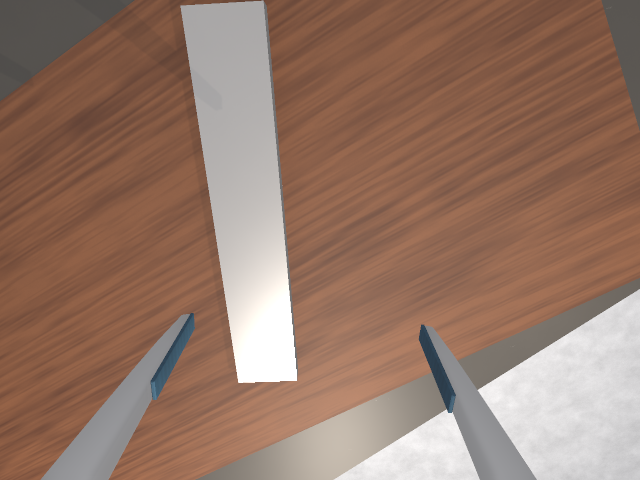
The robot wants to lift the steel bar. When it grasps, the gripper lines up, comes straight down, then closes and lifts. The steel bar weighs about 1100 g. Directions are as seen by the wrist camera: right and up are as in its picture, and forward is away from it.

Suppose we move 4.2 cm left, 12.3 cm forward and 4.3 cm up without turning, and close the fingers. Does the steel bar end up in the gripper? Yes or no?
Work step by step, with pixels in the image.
Open fingertips: (190, 217) and (308, 223)
Their height above the table: 0.5 cm
Way in: clear.
The fingers overlap it by 0.8 cm from their tips.
Width at the pads: 4.4 cm
Once gripped, the pads press on it about 5° from head-on.
Weight: about 1100 g
Center of mass: (250, 221), 0.2 cm horizontally from the middle of where it's gripped
The pads can hold that.
Answer: Yes

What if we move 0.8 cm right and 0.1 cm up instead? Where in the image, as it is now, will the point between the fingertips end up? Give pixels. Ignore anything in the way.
(329, 322)

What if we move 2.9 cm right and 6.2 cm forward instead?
(368, 299)

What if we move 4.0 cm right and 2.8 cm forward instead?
(406, 311)

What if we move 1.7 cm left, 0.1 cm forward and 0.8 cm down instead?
(258, 348)

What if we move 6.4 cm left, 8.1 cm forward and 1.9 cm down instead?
(195, 329)

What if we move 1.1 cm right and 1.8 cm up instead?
(340, 273)

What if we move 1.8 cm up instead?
(307, 275)

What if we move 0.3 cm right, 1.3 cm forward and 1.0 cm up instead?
(316, 291)
